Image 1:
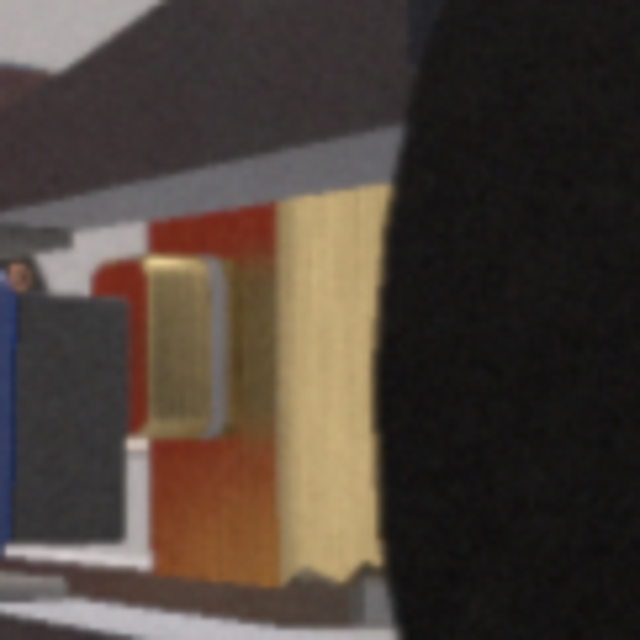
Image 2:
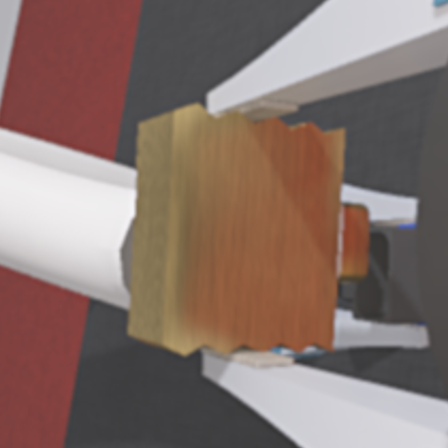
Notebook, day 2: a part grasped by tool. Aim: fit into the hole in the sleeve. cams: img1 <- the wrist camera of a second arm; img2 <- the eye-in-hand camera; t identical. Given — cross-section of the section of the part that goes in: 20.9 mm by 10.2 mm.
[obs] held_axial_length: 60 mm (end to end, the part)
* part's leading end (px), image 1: (118, 347)
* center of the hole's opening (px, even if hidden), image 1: (79, 421)
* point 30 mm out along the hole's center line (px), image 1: (272, 427)
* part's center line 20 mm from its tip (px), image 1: (244, 348)
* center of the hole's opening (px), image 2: (371, 274)
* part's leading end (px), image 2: (356, 243)
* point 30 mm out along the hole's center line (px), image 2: (281, 275)
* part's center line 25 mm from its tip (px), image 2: (278, 237)
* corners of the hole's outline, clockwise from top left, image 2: (356, 231), (389, 231), (387, 320), (355, 315)
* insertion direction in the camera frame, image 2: [0.88, 0.01, 0.47]
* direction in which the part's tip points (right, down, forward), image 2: [0.88, 0.04, 0.47]
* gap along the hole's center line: 8.3 mm
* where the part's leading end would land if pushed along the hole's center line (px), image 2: (380, 243)
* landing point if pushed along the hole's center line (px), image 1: (62, 344)
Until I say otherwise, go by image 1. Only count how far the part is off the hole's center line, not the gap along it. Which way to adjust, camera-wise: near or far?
Near.
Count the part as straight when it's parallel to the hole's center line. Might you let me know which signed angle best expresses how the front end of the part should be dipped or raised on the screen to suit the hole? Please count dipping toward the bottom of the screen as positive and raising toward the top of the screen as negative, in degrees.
-2°
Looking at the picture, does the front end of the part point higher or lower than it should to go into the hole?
lower
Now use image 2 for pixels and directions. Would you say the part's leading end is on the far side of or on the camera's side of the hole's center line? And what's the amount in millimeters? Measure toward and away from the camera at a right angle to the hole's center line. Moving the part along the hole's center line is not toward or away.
3.2 mm to the camera's side
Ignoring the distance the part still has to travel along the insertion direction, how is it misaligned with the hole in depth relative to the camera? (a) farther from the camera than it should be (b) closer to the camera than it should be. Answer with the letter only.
b
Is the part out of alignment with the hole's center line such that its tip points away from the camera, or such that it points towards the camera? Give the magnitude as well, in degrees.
0°
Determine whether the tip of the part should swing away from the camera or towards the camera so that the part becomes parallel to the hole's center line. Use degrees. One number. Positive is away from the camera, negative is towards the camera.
0
